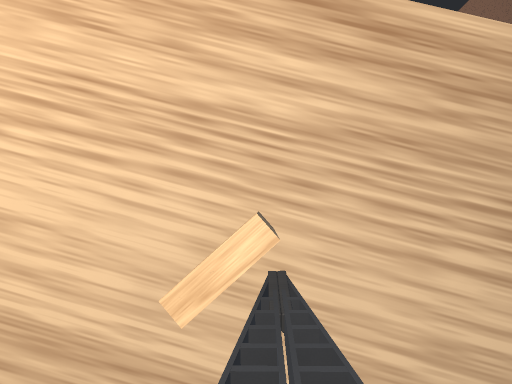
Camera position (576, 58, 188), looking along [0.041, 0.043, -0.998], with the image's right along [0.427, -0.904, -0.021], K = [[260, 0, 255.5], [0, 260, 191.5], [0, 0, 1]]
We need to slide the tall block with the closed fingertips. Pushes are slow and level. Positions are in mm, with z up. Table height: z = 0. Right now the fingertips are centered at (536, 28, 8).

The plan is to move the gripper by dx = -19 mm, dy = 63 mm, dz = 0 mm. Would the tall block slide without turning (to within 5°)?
No

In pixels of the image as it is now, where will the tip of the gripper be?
(182, 263)
